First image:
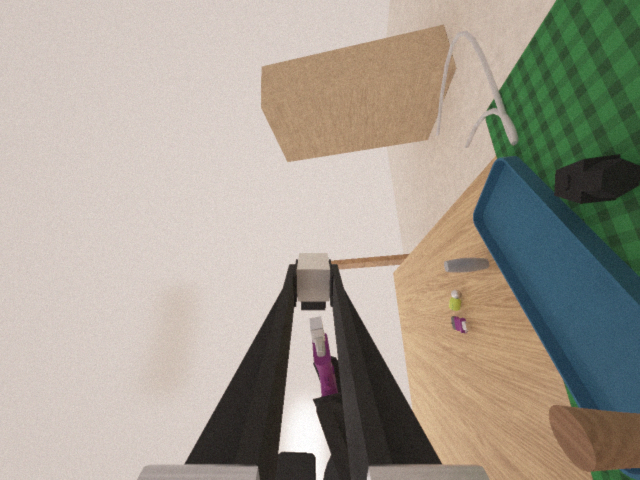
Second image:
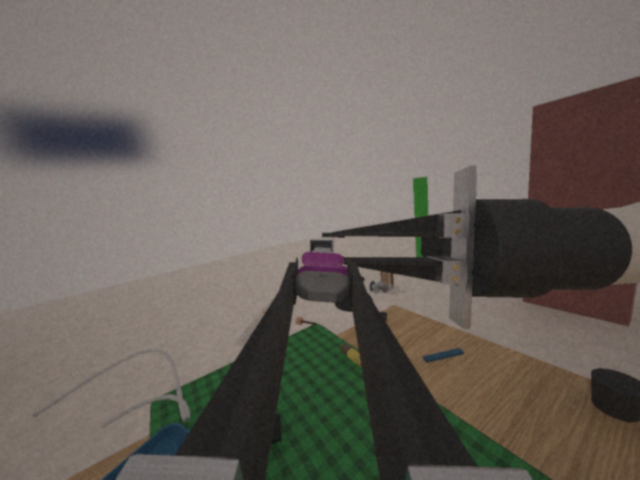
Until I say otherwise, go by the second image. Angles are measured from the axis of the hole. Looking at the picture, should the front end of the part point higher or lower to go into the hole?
lower

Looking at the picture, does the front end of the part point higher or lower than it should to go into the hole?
higher

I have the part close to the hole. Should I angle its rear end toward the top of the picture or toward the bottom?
Top

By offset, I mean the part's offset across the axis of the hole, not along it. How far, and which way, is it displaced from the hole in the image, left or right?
1.3 mm right

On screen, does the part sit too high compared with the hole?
No

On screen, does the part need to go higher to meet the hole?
Yes

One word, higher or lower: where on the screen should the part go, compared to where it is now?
higher
